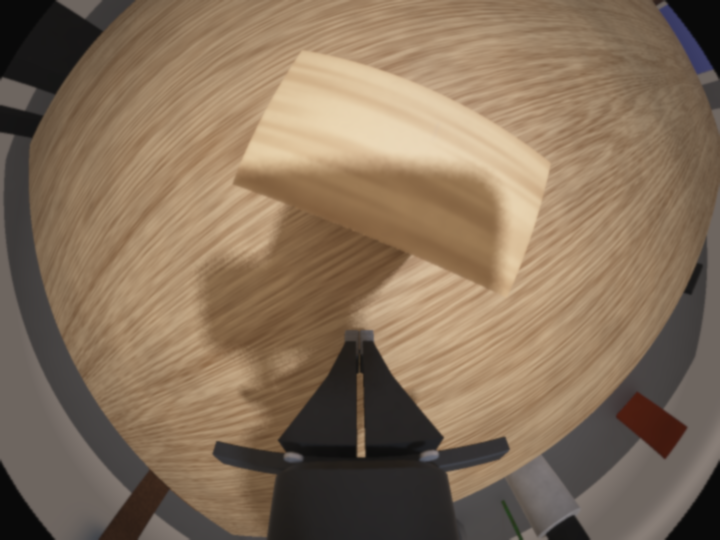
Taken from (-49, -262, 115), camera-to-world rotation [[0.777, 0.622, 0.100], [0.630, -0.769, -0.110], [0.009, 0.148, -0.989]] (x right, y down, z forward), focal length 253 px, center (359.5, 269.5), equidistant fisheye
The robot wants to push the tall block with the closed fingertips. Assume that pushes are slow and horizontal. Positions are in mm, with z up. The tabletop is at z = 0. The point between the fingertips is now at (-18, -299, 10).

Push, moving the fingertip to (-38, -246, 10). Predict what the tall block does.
It slides, and turns counterclockwise by about 35° (seen from above).
